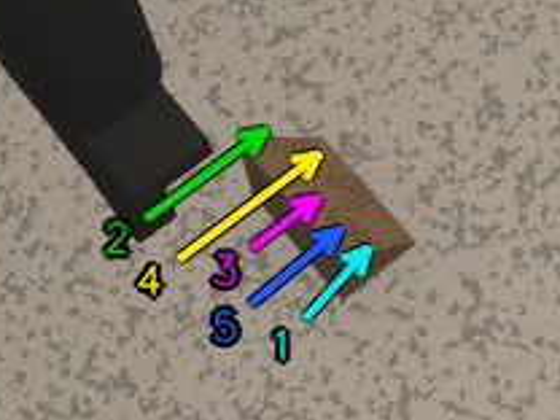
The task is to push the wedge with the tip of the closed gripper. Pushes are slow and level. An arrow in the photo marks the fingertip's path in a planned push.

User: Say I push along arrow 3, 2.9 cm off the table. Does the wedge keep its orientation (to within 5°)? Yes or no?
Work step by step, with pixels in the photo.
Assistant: The push goes from (253, 246) to (317, 198).
In the photo, it goes mostly right.
The center of mass is at (321, 211). Projected to the push's height, it's at (319, 196).
The push's line passes through the center of mass.
Pushing right, through the center of mass, slides it with almost no turn.
Answer: Yes
